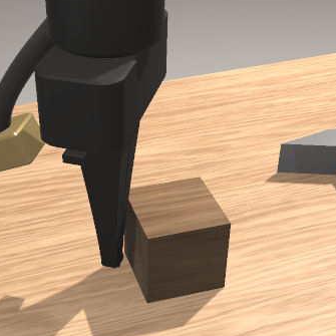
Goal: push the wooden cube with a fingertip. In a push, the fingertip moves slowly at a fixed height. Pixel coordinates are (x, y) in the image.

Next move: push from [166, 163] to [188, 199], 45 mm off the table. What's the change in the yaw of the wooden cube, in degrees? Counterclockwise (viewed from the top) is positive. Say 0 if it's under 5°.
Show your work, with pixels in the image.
In the image, it goes mostly down.
The center of mass is at [174, 238]. Projected to the push's height, it's at [175, 219].
The push's line passes right of the center of mass.
Pushing down, right of the center of mass, turns it clockwise.
Answer: -17
